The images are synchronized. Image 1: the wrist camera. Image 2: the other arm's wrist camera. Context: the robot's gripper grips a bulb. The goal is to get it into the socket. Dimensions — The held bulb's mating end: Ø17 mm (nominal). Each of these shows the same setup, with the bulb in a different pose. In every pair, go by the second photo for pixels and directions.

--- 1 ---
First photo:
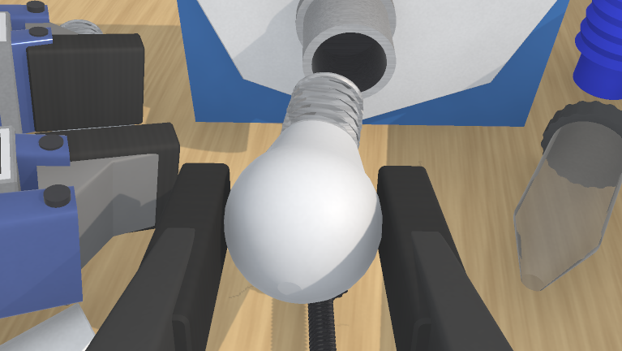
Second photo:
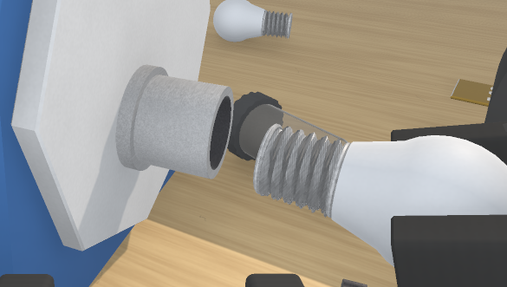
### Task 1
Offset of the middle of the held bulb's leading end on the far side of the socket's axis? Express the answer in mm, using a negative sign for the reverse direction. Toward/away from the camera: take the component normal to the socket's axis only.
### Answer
-4

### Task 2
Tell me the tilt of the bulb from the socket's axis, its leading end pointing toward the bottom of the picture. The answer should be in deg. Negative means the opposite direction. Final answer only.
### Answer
-4

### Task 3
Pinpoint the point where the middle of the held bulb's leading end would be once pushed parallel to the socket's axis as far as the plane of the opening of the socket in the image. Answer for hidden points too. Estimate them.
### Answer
(214, 147)

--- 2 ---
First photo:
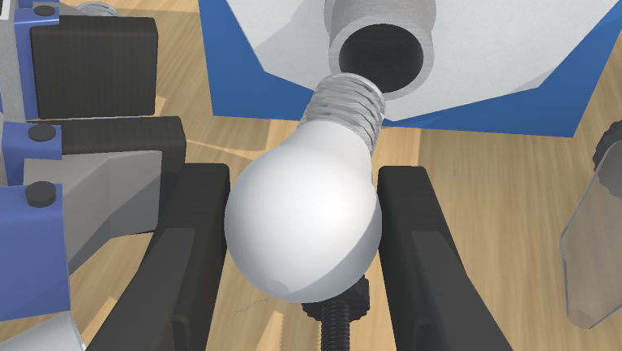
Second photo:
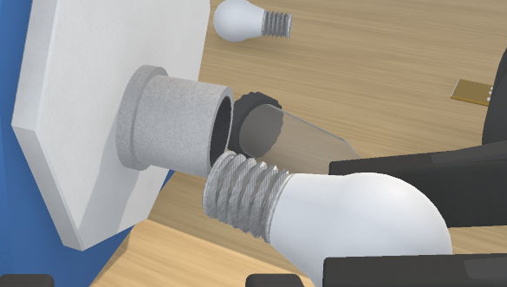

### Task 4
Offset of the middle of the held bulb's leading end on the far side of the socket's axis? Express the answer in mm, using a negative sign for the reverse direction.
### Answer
0

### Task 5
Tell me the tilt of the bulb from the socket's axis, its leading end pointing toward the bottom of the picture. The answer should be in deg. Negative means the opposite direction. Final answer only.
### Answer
-8

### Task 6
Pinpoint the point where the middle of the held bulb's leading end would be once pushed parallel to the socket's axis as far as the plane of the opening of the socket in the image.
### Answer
(211, 180)

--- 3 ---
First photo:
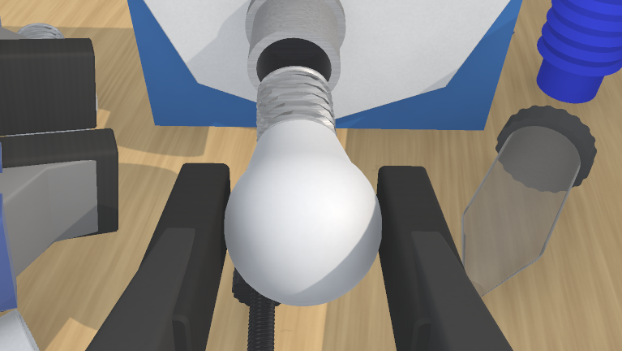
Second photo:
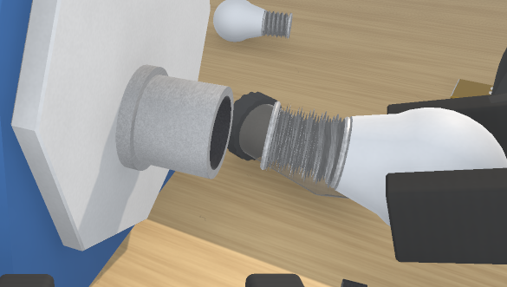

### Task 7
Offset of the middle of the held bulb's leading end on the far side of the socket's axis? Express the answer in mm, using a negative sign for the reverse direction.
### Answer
-1

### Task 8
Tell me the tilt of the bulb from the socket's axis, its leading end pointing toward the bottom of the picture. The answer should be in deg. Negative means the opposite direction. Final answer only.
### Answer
-2

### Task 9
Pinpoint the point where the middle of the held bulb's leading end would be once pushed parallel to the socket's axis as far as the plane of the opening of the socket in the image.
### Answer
(221, 125)

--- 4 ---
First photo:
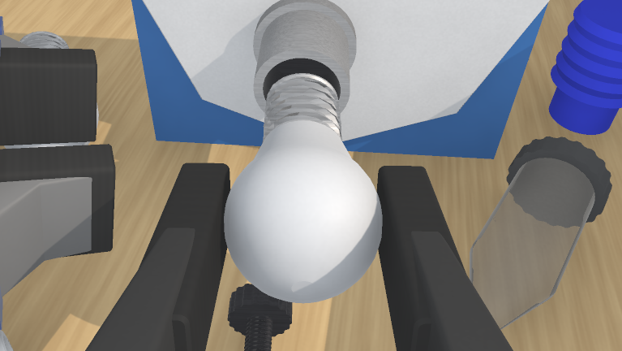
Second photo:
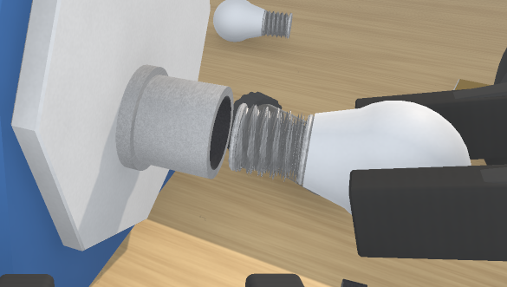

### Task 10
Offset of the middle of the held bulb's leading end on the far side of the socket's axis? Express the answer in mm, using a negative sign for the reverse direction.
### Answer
0

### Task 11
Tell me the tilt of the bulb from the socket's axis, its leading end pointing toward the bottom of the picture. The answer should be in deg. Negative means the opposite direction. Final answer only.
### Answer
1

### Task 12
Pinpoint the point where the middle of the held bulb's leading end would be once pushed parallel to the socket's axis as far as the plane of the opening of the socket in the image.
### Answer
(221, 133)

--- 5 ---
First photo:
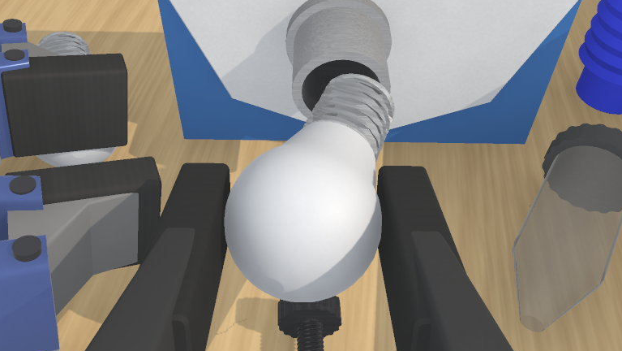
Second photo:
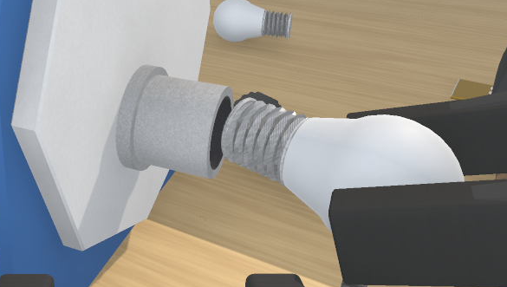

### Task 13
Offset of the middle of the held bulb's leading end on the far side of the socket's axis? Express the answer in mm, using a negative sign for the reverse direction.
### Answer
4

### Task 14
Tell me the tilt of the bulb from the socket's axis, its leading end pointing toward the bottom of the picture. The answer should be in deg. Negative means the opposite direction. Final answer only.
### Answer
-9

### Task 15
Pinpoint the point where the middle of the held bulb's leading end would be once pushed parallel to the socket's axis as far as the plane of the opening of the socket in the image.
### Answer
(225, 126)
